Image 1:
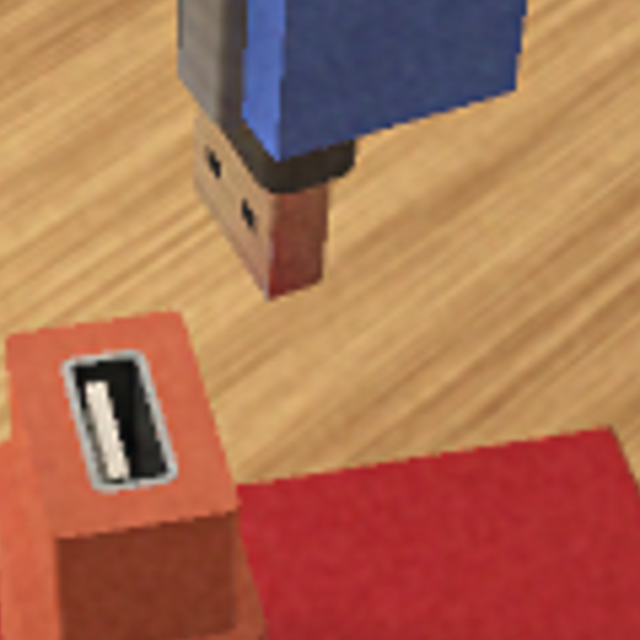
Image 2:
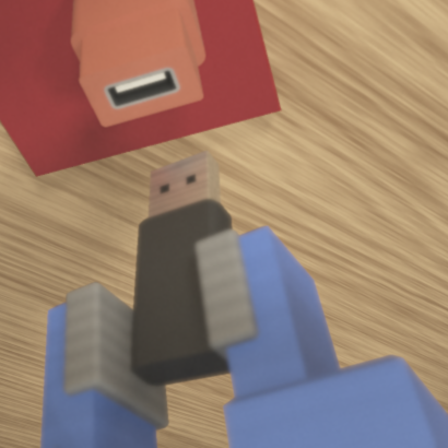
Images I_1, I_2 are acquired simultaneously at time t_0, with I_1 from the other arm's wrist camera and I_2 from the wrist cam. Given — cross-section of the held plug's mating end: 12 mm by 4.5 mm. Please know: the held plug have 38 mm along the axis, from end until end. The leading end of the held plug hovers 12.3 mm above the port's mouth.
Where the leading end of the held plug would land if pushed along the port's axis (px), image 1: (255, 360)
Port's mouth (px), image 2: (141, 88)
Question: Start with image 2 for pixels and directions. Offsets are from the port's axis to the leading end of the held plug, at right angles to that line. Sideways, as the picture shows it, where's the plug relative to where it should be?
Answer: Too far right
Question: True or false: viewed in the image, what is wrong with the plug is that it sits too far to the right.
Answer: True
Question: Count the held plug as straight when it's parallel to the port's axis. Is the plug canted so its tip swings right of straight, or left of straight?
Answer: Right
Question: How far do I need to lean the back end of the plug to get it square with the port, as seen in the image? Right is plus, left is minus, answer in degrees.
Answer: 6°
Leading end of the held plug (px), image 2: (184, 167)
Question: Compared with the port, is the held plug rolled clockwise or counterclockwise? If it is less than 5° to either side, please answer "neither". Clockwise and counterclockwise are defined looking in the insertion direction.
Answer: Counterclockwise
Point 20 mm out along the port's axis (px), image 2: (147, 164)
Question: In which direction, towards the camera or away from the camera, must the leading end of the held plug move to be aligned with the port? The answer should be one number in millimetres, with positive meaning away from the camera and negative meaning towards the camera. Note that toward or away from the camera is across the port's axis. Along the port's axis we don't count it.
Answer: -9.8
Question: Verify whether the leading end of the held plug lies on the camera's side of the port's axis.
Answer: No
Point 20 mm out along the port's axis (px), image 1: (111, 209)
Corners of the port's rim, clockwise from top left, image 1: (69, 365), (135, 355), (169, 475), (101, 486)
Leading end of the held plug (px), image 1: (257, 235)
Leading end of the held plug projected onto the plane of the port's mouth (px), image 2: (177, 123)
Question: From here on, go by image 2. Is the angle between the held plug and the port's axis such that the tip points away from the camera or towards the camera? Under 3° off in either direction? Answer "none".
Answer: none
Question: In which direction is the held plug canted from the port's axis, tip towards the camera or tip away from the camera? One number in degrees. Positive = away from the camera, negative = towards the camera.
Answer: -2
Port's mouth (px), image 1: (119, 419)
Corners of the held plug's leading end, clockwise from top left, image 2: (149, 170), (207, 149), (219, 164), (162, 184)
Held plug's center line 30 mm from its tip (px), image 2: (183, 316)
